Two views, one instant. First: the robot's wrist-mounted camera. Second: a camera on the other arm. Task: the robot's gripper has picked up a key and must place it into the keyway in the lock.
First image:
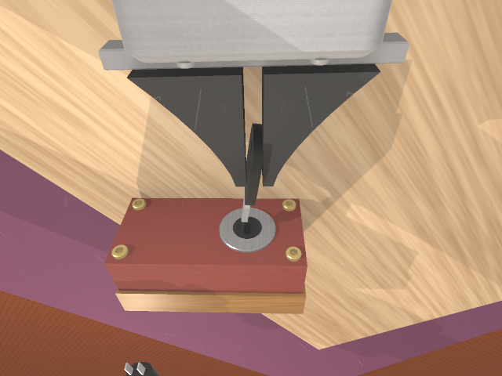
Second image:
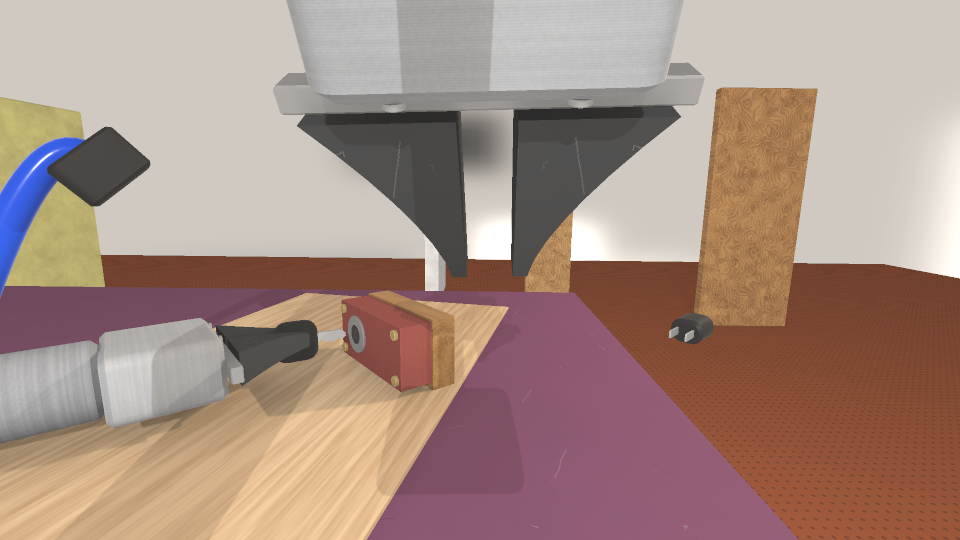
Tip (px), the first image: (243, 220)
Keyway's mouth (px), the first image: (247, 227)
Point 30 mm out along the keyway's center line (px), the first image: (245, 178)
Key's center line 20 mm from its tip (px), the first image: (249, 187)
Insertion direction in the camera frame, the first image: [0.03, 0.75, 0.66]
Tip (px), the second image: (345, 333)
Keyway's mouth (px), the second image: (355, 334)
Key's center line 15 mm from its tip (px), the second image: (322, 337)
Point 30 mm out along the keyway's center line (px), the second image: (312, 343)
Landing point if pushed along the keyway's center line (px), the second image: (355, 331)
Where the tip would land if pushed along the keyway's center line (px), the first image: (244, 231)
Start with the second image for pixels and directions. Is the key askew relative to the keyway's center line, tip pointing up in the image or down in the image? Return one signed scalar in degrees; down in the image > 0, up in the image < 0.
3
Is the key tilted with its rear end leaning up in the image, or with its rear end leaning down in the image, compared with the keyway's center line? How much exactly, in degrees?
3° up
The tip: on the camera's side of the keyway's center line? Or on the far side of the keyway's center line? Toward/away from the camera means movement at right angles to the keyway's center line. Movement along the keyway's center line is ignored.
Camera's side
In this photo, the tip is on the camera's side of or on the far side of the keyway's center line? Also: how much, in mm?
2.0 mm to the camera's side
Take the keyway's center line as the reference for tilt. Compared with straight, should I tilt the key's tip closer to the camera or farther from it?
Farther from the camera.
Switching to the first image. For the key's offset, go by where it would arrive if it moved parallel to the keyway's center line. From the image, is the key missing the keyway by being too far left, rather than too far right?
Yes
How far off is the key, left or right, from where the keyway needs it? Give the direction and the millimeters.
1.4 mm left
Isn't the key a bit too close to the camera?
Yes
